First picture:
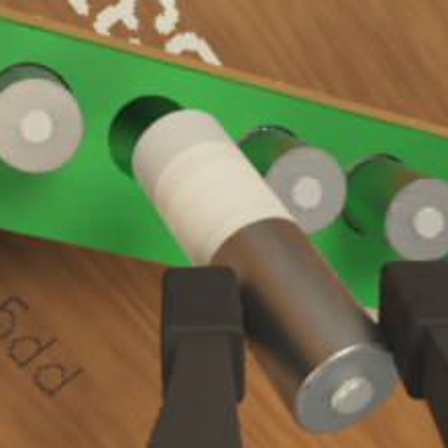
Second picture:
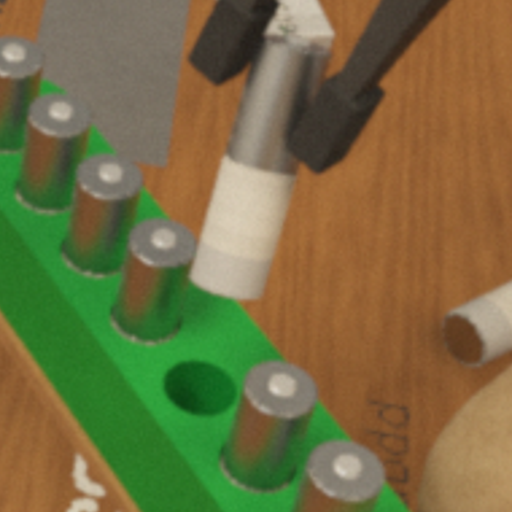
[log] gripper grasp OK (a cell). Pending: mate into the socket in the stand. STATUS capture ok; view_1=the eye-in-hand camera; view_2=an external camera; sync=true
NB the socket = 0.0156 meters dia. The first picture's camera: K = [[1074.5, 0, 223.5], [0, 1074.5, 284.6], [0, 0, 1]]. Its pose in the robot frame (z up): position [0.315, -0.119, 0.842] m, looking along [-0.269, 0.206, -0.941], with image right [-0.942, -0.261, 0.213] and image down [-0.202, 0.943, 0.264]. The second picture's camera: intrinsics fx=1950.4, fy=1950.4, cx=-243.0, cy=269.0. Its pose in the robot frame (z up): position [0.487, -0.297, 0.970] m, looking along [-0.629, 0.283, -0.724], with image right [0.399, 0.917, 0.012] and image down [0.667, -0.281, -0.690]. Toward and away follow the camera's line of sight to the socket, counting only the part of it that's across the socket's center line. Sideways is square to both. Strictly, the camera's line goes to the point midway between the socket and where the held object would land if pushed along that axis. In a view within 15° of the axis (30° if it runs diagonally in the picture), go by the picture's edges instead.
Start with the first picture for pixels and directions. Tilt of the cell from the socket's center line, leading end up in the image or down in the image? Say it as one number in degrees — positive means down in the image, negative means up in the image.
-25

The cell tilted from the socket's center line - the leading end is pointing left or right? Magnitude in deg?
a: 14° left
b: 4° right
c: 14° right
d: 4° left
a

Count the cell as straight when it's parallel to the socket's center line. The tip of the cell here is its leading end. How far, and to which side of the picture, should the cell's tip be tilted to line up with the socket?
14° to the right

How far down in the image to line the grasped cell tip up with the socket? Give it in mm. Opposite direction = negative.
3.0
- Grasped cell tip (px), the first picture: (177, 151)
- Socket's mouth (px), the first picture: (152, 139)
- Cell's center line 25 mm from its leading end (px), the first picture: (253, 257)
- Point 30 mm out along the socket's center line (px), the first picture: (182, 167)
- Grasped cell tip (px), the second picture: (225, 287)
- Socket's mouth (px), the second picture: (199, 388)
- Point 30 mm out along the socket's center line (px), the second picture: (226, 291)
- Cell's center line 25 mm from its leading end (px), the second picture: (259, 167)
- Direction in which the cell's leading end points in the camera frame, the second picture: [-0.19, 0.93, 0.31]
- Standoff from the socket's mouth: 34.4 mm
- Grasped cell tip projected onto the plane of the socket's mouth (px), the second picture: (195, 398)
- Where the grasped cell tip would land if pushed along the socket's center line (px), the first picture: (143, 122)

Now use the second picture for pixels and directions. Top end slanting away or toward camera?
away

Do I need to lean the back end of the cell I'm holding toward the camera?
Yes.
